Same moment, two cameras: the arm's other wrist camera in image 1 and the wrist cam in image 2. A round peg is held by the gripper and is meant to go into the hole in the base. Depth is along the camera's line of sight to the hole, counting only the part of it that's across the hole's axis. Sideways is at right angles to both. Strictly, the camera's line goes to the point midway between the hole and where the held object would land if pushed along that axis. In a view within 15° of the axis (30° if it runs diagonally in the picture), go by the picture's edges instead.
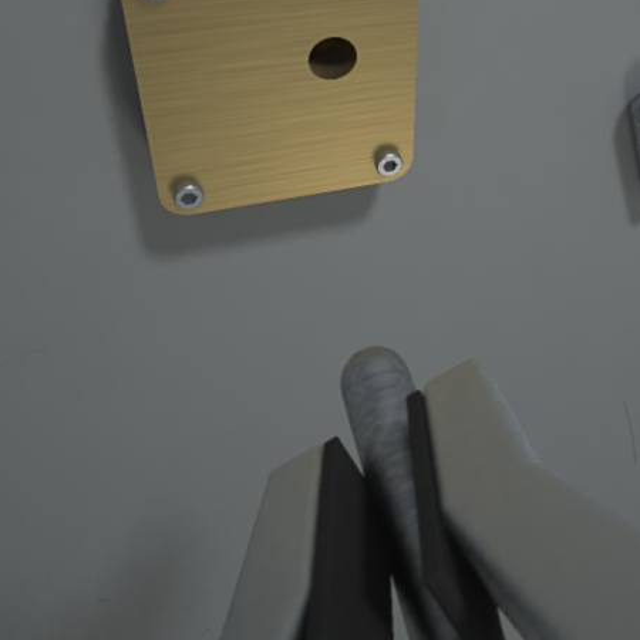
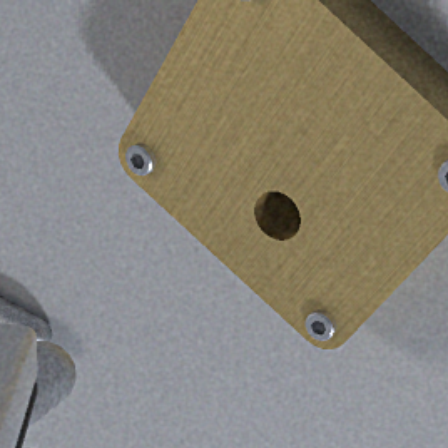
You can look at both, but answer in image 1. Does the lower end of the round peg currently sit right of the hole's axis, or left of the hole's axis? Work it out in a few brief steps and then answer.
Tip at x=366, y=354, hole at x=332, y=58
Gap along the axis ≈ 67.2 mm
Pushed straight in, it lands at x=281, y=70
Its miss has a component of 52.4 px left
Scale that way ≈ 5.4 px/mm
Offset = 52.4 / 5.4 = 9.7 mm
So: Left
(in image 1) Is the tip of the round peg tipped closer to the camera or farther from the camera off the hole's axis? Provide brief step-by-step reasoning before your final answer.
Tip at x=366, y=354
10 mm back along its center line: x=390, y=427
If it were straight, that would be at x=388, y=426
The difference has a component of 2.5 px farther from the camera
At about 5.26 px/mm, that's 2.5 / 5.26 = 0.5 mm
Its back end leans asin(0.5 / 10) = 3° that way, so its tip points closer to the camera
So: Closer
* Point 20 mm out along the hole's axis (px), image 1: x=356, y=117
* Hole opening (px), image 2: x=277, y=216
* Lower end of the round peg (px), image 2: x=63, y=359
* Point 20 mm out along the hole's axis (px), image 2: x=222, y=261
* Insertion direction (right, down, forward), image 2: [0.45, -0.51, 0.73]
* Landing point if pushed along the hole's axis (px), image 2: x=300, y=174
